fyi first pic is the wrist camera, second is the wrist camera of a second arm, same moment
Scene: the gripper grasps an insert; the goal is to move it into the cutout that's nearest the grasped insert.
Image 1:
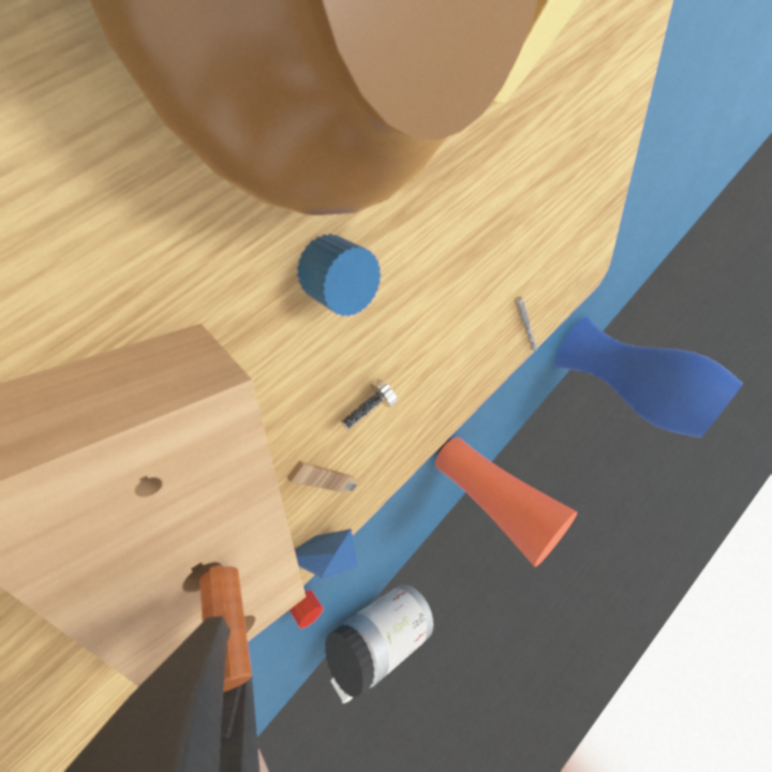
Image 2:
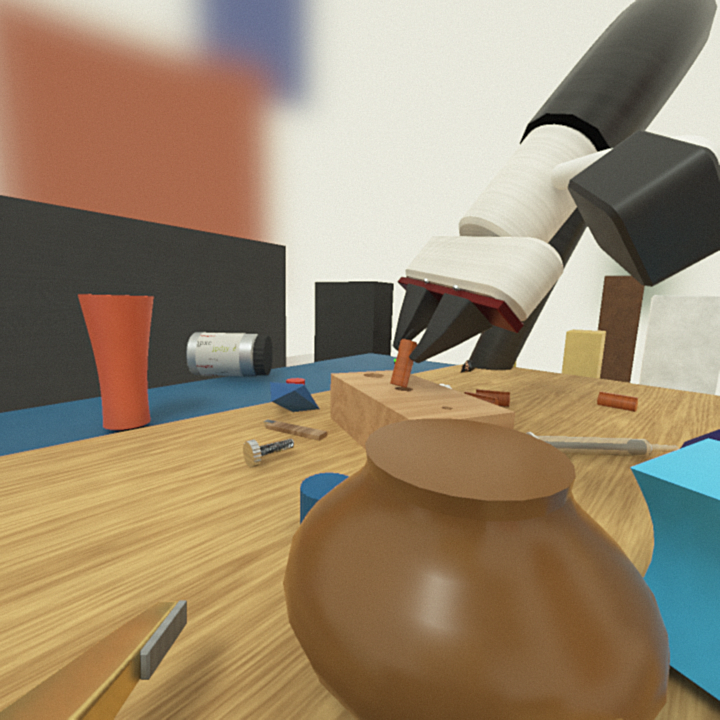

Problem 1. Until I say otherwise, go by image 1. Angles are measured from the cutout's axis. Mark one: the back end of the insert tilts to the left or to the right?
left
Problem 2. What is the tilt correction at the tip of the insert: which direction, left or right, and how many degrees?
Left, 18°
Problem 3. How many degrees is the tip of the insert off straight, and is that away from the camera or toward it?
8°, toward the camera
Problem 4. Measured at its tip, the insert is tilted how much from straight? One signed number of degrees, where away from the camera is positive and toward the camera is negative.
-8°
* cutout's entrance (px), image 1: (202, 577)
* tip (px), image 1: (219, 574)
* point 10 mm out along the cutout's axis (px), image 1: (215, 603)
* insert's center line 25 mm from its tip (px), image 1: (227, 665)
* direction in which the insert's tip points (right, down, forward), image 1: [-0.37, -0.69, 0.63]
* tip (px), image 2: (398, 385)
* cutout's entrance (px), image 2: (403, 388)
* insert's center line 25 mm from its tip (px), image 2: (407, 348)
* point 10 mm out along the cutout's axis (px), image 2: (404, 373)
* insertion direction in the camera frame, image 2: [-0.03, 0.99, 0.16]
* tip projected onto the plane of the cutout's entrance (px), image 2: (398, 389)
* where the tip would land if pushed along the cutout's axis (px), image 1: (216, 568)
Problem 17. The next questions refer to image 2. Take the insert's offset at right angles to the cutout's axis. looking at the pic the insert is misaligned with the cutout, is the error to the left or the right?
to the left
